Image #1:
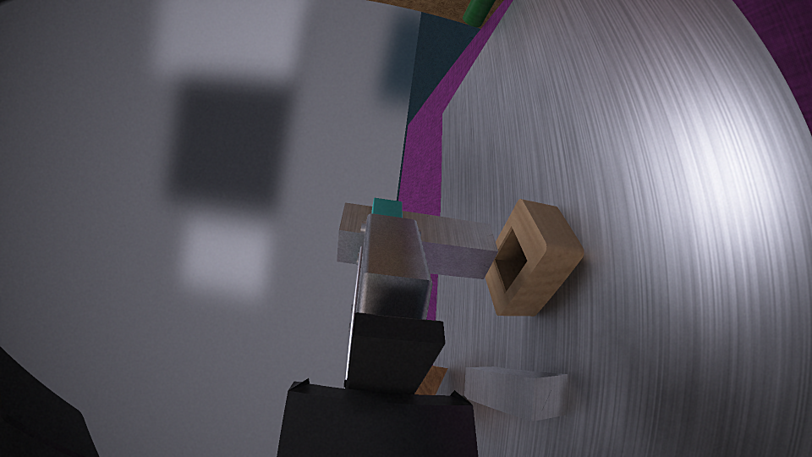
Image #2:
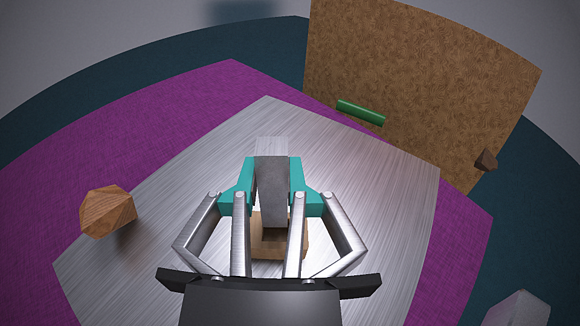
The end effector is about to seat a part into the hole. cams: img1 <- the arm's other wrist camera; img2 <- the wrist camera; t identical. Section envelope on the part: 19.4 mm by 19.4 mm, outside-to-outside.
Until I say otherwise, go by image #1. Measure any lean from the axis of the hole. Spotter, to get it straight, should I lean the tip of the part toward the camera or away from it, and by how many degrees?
Away from the camera, 5°
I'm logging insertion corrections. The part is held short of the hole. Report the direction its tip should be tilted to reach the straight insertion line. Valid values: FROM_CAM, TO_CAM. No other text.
FROM_CAM
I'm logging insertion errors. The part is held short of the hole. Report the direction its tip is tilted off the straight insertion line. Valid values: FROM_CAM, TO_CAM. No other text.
TO_CAM
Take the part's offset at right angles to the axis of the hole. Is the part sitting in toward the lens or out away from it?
out
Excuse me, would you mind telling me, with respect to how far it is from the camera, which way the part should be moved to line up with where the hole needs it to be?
Nearer the camera
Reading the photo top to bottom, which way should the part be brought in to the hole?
Toward the bottom
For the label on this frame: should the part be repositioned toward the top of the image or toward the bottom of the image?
Bottom
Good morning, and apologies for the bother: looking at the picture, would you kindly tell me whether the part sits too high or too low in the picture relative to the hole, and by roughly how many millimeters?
Too high, by 2.9 mm
